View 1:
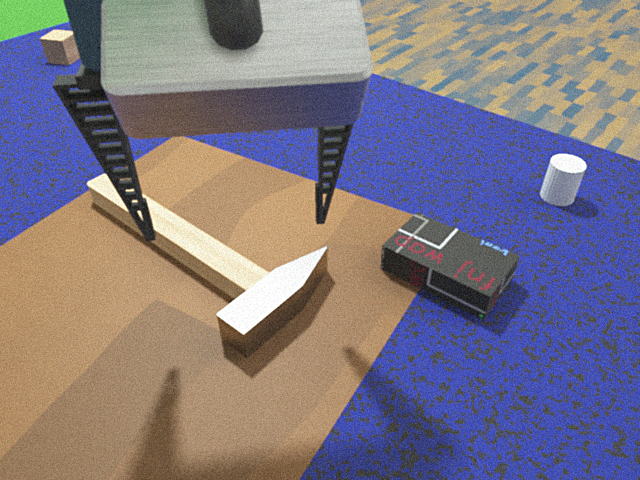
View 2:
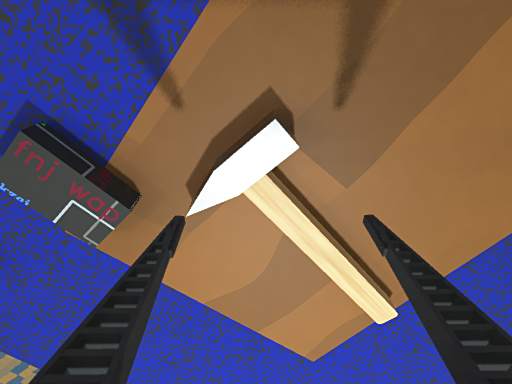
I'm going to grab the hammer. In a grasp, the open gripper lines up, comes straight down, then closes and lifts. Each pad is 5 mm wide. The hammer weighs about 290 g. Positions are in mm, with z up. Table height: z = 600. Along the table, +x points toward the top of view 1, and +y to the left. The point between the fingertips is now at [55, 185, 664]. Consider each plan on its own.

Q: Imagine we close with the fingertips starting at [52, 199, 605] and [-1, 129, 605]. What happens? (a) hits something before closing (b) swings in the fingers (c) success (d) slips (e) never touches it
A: c

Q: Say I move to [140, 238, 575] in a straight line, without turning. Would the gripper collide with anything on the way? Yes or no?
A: Yes

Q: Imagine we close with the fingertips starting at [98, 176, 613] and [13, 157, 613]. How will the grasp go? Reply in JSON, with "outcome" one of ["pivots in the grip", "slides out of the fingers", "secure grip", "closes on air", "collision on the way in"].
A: {"outcome": "secure grip"}

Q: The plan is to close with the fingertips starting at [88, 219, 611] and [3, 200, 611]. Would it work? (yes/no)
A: no

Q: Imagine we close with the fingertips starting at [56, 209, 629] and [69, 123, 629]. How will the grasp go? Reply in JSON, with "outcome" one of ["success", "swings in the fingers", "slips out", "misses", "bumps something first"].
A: {"outcome": "misses"}

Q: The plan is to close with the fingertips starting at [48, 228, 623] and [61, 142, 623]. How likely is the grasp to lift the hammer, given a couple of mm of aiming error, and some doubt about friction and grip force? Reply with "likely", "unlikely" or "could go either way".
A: could go either way

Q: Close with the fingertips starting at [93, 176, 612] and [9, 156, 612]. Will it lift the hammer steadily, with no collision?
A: Yes.

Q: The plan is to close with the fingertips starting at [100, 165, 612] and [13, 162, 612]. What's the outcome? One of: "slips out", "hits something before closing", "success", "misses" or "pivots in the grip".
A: success

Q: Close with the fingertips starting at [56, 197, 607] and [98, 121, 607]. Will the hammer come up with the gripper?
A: Yes
